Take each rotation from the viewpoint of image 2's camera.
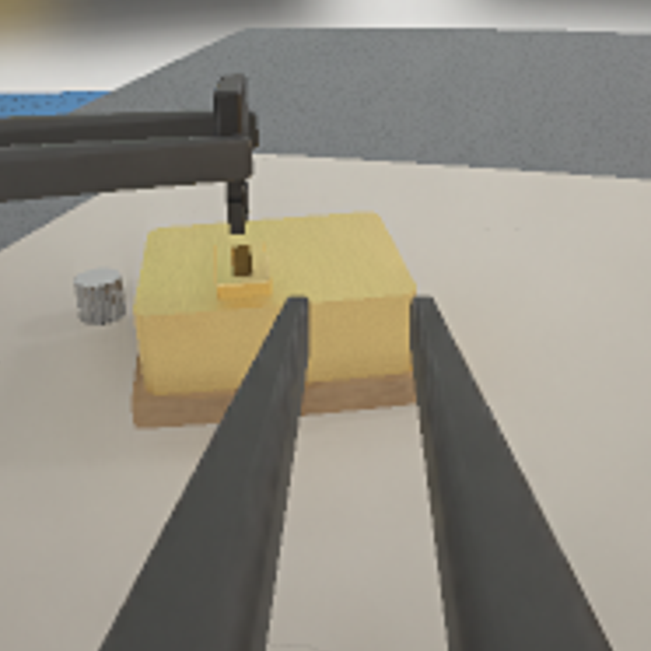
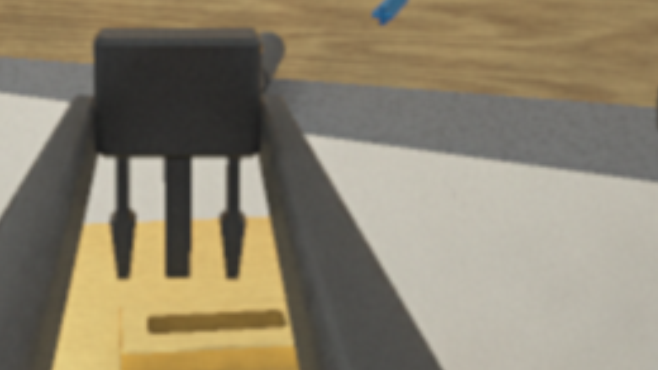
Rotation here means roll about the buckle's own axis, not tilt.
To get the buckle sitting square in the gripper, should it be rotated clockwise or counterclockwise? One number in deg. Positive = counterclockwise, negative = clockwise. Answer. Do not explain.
0.0
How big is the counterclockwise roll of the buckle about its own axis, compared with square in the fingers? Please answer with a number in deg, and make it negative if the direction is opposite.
0.0
